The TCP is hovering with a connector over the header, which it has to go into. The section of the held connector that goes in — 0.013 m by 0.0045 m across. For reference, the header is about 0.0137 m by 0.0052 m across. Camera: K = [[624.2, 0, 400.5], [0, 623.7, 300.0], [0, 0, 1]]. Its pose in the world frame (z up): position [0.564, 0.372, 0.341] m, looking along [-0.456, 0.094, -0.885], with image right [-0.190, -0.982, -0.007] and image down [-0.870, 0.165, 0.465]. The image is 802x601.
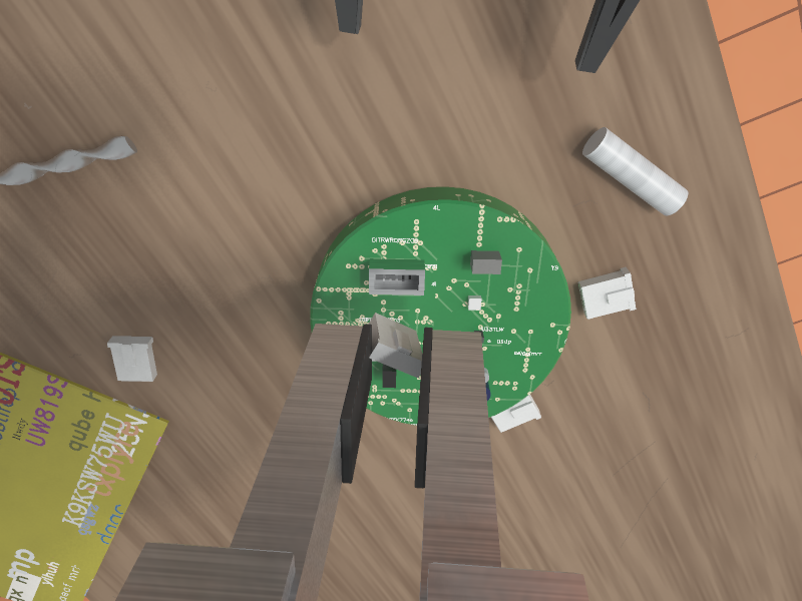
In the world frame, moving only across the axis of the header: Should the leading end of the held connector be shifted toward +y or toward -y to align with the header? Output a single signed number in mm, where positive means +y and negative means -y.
-1.5
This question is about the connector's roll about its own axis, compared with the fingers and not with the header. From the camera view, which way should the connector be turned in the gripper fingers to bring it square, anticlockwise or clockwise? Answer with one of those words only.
anticlockwise
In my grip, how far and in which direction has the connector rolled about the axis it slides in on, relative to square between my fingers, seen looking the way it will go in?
29° clockwise
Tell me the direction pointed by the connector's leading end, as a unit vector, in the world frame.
[0.02, 0.12, -0.99]
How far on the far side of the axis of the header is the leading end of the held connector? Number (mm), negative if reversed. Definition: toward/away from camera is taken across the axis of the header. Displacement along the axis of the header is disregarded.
+2.5
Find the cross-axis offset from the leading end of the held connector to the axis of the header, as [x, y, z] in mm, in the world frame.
[2.2, -1.5, 0.0]
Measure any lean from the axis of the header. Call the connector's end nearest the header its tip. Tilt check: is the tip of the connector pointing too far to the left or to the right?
left
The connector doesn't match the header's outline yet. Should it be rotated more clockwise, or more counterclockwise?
It should be rotated more counterclockwise.
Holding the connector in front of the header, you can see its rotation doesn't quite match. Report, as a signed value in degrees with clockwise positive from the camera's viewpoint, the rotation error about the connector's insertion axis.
+29 degrees
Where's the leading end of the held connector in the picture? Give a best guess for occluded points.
(391, 327)
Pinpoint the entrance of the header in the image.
(396, 282)
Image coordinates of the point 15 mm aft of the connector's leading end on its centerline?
(397, 356)
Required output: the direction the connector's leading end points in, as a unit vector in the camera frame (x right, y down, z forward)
[-0.12, -0.46, 0.88]
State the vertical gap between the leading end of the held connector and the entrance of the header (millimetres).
23.5 mm
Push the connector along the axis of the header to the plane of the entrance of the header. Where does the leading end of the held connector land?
(393, 289)
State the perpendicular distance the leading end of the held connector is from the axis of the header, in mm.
2.7 mm
